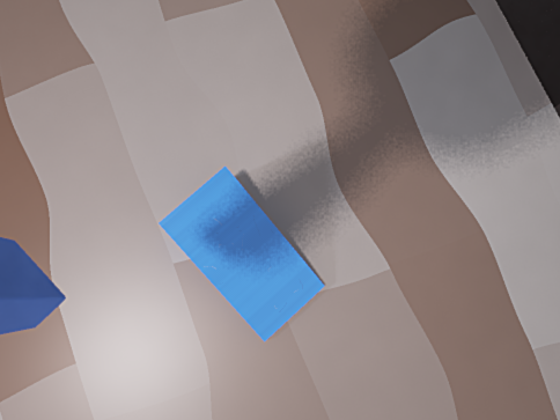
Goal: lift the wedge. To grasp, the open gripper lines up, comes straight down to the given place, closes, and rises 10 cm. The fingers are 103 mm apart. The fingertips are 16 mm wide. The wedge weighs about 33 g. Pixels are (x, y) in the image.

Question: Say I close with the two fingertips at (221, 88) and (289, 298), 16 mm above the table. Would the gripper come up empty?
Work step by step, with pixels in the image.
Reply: Way in: clear.
The fingers overlap it by 7 mm from their tips.
They meet a corner or a slope.
That's too steep for friction to hold.
Answer: Yes
